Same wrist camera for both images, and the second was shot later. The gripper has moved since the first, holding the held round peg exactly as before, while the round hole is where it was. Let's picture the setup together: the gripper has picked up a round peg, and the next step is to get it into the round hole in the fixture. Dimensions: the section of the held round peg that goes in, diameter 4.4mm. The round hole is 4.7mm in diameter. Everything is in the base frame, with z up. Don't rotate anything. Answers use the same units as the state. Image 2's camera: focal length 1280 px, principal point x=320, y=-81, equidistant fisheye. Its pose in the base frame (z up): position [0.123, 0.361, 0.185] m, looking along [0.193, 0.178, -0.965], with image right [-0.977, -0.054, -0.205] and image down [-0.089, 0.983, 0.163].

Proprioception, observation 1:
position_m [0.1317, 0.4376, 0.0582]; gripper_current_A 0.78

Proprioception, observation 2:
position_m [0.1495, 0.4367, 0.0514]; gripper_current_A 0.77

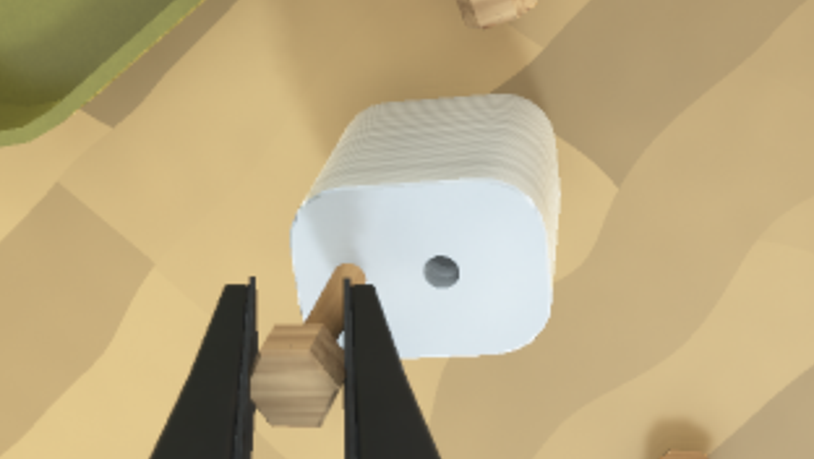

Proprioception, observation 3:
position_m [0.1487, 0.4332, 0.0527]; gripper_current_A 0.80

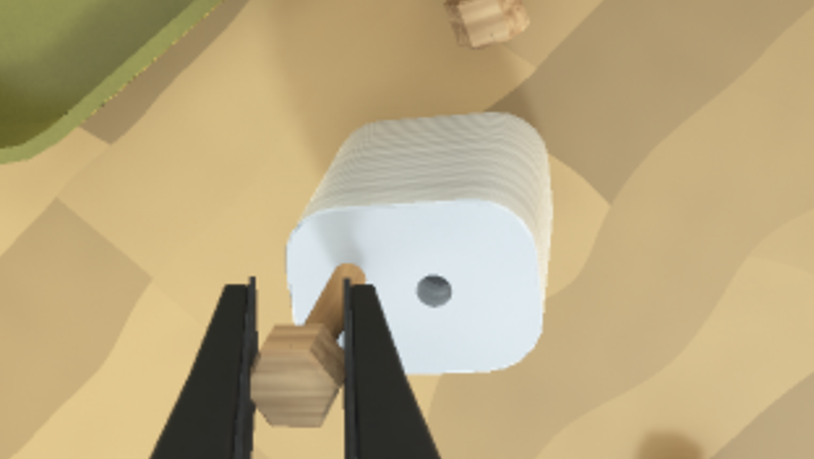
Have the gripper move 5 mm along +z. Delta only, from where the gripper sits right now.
[0.0000, 0.0000, 0.0050]

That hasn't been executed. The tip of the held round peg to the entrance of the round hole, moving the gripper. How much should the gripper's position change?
[-0.0108, 0.0013, -0.0017]

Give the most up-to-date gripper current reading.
0.80 A
